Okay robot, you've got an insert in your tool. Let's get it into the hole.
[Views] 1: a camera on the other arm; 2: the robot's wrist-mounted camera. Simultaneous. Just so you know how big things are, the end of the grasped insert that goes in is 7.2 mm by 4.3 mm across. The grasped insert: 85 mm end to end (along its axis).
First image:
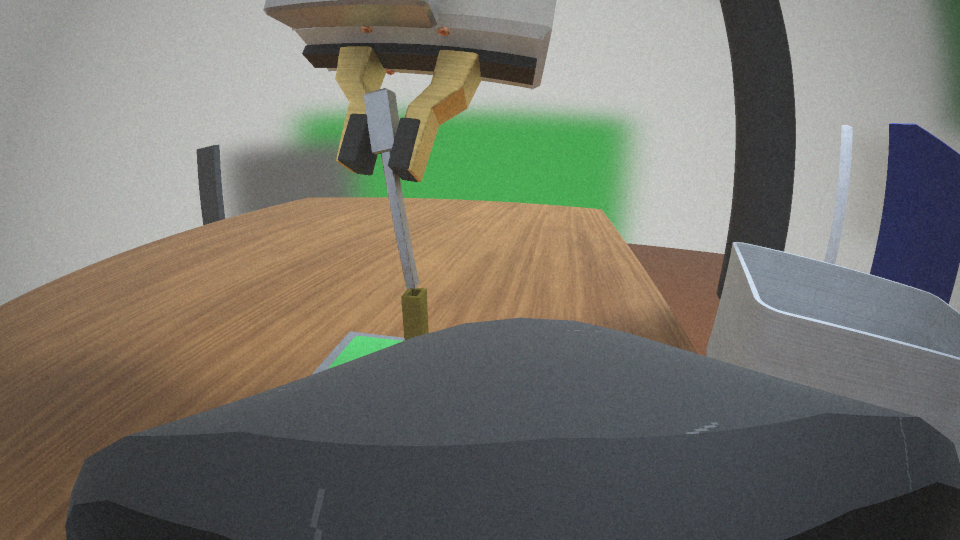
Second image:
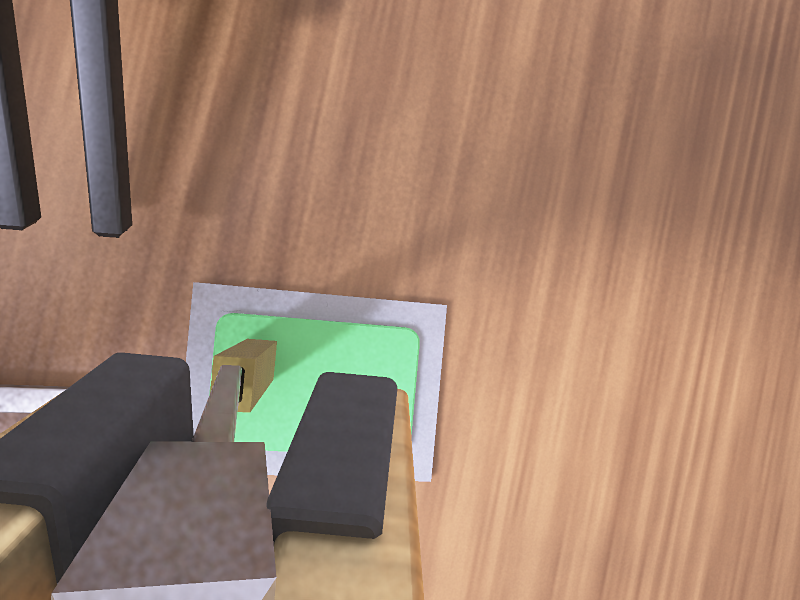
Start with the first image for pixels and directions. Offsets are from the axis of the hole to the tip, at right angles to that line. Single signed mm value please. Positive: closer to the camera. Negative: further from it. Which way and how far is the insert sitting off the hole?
1
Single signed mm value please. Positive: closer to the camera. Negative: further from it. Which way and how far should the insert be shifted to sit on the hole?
-1
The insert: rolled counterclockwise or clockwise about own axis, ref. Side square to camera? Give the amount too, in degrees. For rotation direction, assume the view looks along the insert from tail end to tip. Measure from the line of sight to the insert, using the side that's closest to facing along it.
Can't tell exactly from this view: probably between 35.0° clockwise and 6.0° clockwise. I'd look again from closer, or from another side.
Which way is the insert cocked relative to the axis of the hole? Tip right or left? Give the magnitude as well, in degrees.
right, 8.6°
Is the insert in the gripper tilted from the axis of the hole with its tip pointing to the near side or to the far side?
near side
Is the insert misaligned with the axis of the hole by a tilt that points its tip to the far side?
no
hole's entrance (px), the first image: [414, 292]
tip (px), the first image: [413, 286]
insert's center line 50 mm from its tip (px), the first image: [391, 173]
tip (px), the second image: [229, 382]
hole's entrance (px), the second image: [231, 384]
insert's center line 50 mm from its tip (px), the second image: [211, 461]
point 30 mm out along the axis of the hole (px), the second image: [193, 418]
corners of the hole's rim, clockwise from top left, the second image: [222, 365], [245, 367], [241, 403], [218, 401]
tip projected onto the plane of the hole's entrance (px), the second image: [233, 379]
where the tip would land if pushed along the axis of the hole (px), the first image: [413, 293]
